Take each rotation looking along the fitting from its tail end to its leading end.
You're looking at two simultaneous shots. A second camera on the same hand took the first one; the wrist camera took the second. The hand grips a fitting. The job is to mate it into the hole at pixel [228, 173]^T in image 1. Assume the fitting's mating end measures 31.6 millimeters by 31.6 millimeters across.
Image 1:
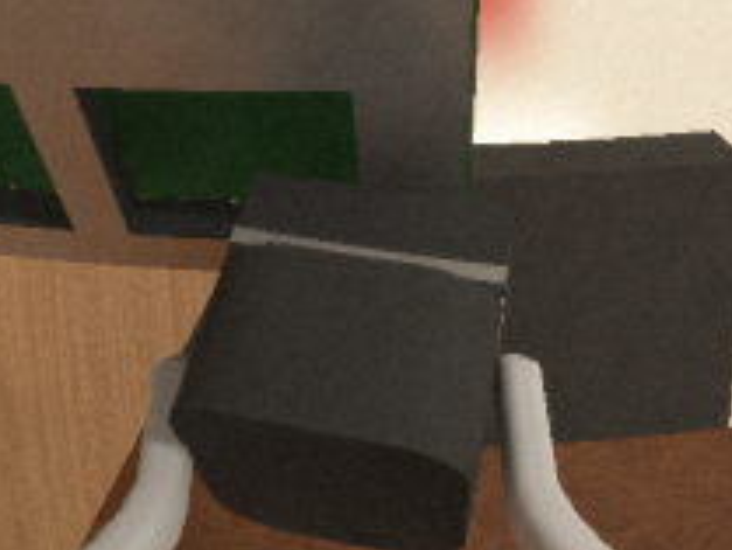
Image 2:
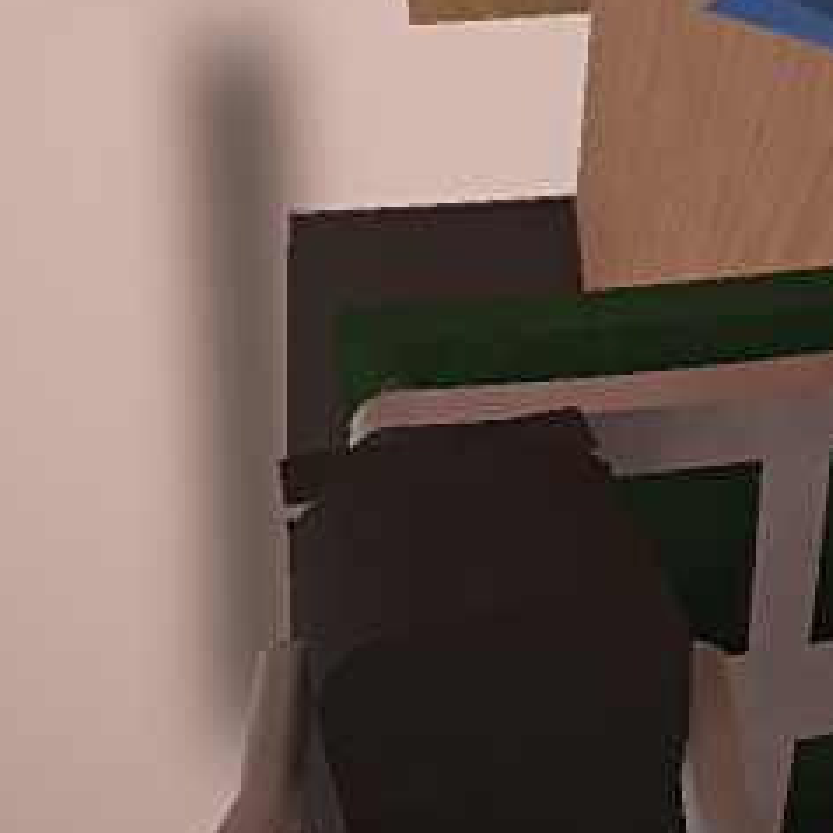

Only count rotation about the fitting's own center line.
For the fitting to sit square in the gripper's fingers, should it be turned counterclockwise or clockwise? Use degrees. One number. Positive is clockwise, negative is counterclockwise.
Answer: +4
